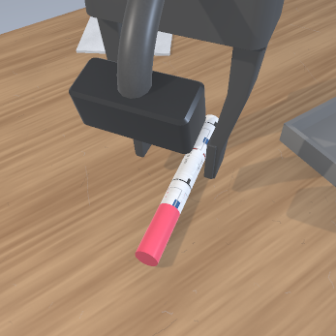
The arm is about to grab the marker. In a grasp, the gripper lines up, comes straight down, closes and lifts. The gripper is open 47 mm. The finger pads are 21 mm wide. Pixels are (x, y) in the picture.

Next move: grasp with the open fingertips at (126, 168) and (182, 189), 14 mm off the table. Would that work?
No
